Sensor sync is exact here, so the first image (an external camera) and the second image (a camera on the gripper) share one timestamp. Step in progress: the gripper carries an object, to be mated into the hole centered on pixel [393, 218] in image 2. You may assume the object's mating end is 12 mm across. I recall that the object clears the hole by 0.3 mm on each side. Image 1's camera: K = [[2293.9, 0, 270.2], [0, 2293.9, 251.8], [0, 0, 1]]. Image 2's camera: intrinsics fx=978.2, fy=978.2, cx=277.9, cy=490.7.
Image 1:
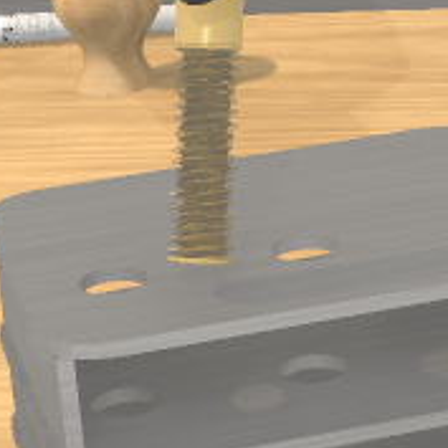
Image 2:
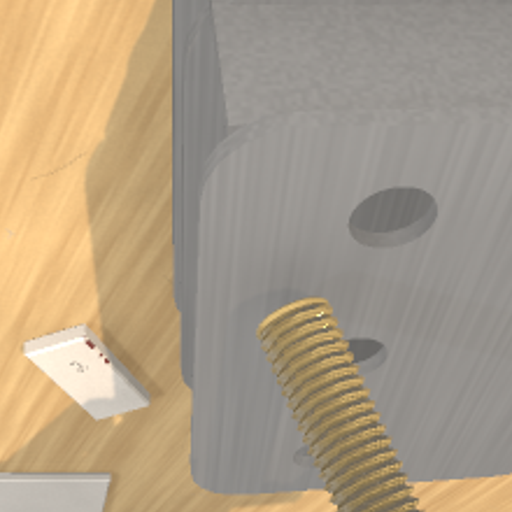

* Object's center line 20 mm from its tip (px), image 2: (346, 438)
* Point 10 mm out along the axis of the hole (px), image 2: (405, 277)
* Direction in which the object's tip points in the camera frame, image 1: [-0.03, 1.00, 0.04]
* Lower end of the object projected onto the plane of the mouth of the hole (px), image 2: (286, 282)
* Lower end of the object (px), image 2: (291, 316)
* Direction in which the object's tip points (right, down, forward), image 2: [-0.39, -0.90, 0.18]
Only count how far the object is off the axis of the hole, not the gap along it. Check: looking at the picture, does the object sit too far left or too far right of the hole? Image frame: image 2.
Too far left
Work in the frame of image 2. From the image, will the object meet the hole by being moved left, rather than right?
No
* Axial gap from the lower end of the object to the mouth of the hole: 6 mm
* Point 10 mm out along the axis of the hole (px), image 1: (107, 227)
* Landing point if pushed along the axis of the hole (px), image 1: (204, 295)
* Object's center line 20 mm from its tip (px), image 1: (205, 146)
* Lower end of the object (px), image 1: (201, 262)
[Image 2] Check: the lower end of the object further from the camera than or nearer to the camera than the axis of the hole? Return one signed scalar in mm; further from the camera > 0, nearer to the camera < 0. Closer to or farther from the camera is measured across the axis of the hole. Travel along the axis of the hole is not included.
9
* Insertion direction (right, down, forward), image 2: [-0.12, -0.90, 0.41]
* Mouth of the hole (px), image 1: (113, 280)
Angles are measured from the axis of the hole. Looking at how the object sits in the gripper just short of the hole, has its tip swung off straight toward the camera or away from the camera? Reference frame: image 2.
Its tip has swung 15.4° toward the camera.
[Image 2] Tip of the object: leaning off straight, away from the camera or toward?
Toward
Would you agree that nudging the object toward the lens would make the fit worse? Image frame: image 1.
Yes
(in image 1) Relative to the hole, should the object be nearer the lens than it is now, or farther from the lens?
Farther
